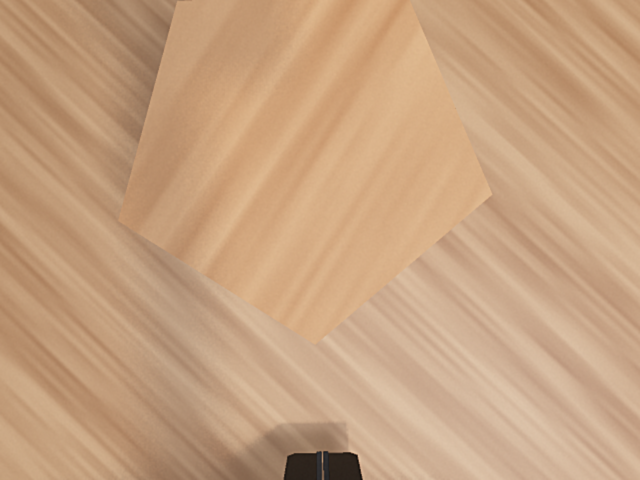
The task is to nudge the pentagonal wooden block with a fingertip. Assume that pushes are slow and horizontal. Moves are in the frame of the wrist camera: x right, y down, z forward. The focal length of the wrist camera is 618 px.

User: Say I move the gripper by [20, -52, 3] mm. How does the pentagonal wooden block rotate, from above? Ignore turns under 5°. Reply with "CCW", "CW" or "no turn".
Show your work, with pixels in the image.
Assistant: The push goes from [322, 461] to [406, 238].
In the image, it goes mostly up.
The center of mass is at [303, 161].
The push's line passes right of the center of mass.
Pushing up, right of the center of mass, turns it counterclockwise.
Answer: CCW

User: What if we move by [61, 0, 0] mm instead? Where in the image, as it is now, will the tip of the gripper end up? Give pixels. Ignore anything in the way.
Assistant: [586, 461]

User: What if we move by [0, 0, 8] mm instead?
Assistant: [322, 450]
